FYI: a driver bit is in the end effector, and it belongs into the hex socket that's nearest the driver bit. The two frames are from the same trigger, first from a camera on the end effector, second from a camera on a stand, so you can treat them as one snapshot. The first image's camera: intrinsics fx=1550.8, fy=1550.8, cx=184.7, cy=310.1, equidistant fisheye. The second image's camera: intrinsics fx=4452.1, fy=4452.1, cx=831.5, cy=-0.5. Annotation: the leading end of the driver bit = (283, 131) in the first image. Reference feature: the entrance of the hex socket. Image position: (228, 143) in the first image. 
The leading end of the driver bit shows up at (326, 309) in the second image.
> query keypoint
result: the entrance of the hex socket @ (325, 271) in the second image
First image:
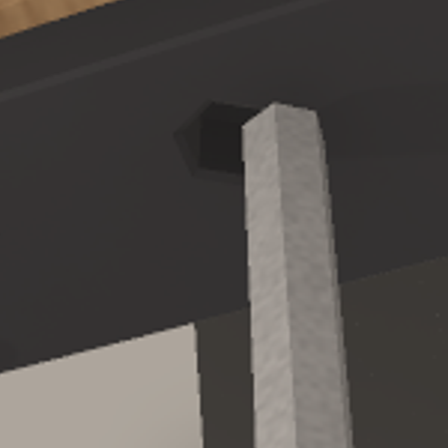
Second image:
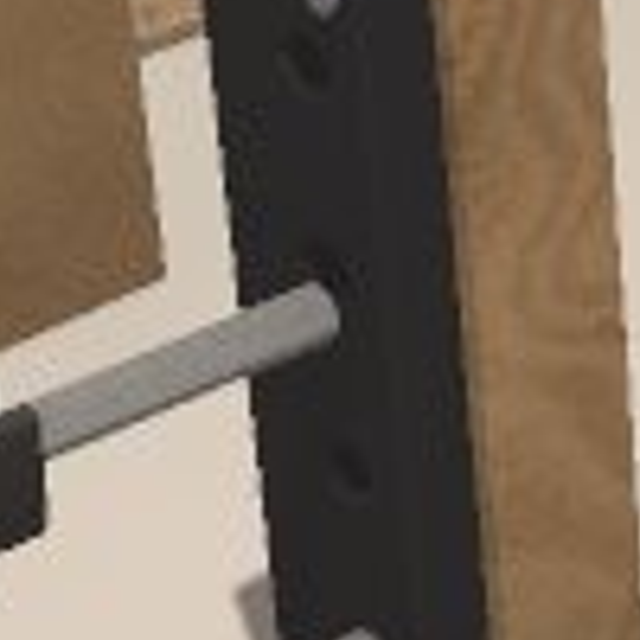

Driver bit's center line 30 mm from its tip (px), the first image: (302, 405)
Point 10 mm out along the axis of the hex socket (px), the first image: (226, 213)
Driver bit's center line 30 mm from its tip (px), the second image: (104, 403)
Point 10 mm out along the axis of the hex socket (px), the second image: (258, 305)
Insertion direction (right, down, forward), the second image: [0.70, -0.36, 0.62]
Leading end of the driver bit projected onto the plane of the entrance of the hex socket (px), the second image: (329, 307)
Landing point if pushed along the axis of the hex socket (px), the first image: (283, 127)

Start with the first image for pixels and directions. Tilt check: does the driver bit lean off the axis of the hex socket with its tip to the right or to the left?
Left

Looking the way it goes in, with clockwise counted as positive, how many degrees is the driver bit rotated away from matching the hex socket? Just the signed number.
+6.1

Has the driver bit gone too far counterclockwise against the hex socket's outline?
No

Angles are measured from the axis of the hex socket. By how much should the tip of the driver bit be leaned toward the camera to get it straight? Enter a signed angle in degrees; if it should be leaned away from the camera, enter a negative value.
-6.4°

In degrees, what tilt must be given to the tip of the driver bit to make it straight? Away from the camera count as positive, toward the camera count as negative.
+6.4°

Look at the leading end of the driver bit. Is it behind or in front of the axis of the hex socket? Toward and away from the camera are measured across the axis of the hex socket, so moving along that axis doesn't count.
In front

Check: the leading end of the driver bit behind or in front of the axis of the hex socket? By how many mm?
In front, 1.7 mm

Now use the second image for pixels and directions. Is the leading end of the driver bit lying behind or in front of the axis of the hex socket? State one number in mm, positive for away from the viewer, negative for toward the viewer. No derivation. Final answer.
+3.0
